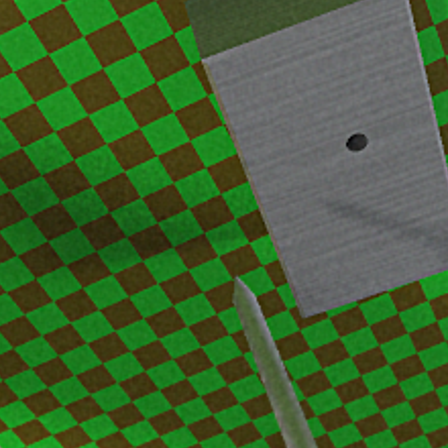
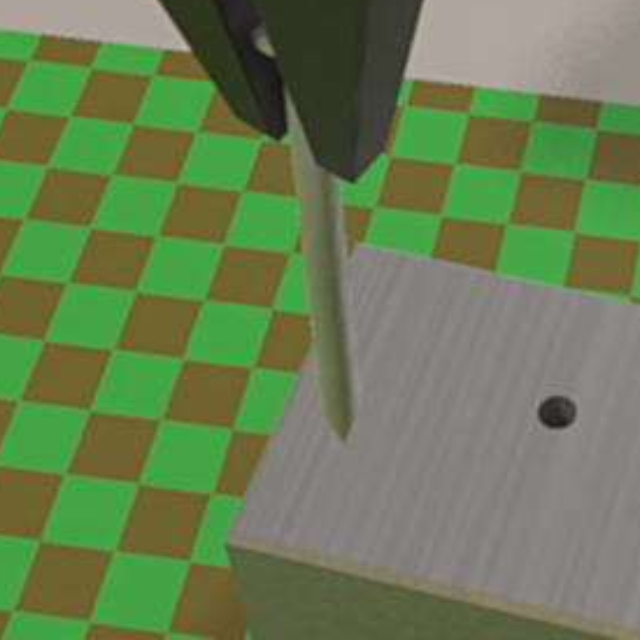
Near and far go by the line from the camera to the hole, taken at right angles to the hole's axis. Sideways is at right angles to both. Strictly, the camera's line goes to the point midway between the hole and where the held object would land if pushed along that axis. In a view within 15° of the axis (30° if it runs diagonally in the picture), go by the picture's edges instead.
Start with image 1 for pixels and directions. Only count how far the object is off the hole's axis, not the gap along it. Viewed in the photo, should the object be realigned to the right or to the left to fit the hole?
Right
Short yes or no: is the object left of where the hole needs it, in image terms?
Yes
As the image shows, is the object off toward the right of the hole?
No
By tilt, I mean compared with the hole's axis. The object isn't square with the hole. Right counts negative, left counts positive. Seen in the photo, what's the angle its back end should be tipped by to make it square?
5°
